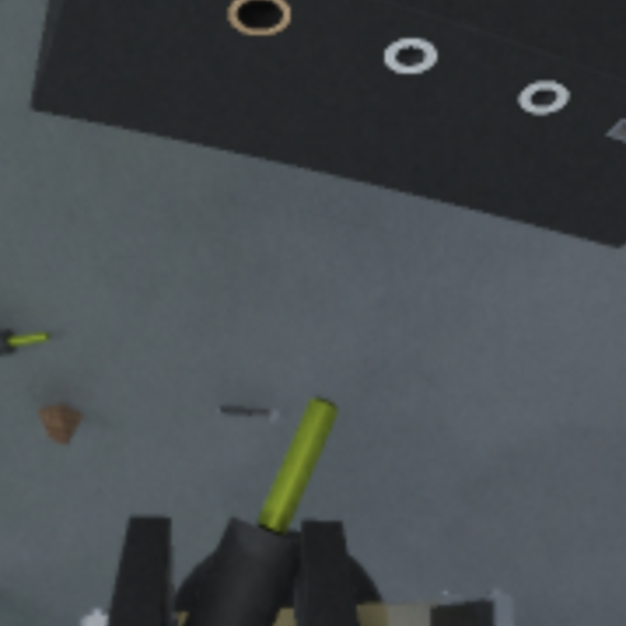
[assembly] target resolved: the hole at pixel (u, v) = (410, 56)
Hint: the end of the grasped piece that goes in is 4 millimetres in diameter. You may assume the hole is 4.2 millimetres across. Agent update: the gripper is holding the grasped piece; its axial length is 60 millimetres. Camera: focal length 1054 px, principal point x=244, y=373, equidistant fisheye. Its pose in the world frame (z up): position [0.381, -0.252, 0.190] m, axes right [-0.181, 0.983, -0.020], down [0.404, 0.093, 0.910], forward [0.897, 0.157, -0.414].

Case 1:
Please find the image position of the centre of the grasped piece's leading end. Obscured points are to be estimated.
x=326, y=401
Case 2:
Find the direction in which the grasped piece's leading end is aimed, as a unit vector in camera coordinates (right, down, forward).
[0.40, -0.90, 0.15]
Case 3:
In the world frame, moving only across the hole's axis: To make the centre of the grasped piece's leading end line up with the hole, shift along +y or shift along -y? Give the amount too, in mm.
+y, 8 mm
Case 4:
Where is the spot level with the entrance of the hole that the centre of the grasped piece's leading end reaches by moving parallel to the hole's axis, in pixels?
x=320, y=119
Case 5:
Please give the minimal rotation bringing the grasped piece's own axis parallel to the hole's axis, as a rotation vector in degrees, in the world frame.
[-20, -18, 0]
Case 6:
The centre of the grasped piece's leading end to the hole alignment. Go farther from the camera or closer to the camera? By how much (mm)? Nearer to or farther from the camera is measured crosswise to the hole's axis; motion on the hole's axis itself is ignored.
Closer, 13 mm
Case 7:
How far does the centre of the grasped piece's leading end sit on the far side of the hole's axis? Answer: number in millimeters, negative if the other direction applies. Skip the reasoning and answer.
13
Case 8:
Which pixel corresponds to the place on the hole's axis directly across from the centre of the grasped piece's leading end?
x=434, y=352
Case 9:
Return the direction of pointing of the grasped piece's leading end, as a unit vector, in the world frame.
[-0.31, 0.34, -0.89]
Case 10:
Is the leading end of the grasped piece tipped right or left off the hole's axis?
Right
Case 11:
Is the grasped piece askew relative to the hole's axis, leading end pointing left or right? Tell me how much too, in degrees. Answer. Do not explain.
Right, 24°
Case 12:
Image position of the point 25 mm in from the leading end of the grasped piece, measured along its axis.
x=246, y=584
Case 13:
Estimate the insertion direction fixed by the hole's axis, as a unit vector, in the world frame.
[0.00, 0.00, -1.00]
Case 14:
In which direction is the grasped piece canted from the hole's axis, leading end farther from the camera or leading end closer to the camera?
Closer
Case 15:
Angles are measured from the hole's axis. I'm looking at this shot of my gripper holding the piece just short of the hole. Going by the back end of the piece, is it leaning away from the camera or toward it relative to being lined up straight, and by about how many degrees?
Away from the camera, 12°
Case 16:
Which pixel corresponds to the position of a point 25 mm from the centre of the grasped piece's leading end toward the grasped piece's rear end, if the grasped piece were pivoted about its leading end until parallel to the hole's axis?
x=327, y=596
